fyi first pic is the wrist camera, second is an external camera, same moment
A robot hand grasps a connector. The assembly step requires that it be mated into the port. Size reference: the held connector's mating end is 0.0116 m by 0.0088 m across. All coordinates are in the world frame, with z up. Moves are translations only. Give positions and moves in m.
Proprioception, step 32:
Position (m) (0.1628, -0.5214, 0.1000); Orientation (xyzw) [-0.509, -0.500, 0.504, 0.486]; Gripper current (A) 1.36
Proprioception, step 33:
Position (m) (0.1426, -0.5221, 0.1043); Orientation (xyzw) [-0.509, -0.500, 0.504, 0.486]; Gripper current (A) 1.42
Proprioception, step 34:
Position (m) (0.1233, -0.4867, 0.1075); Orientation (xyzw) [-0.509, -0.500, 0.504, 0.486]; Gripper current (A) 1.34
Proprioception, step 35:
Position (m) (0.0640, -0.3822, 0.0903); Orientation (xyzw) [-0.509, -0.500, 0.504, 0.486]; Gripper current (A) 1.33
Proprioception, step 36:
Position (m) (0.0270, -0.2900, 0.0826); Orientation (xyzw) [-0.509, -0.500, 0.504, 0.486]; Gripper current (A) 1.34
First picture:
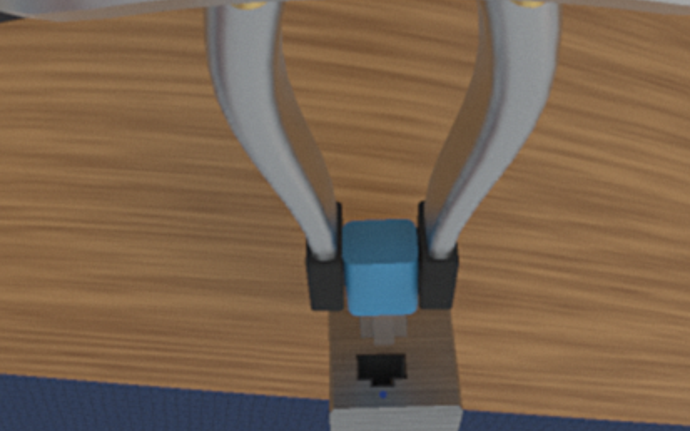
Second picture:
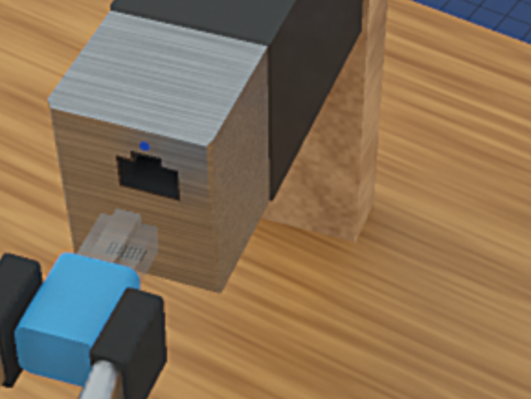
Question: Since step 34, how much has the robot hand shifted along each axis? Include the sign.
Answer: (-0.0963, 0.1967, -0.0249)
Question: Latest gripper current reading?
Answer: 1.34 A
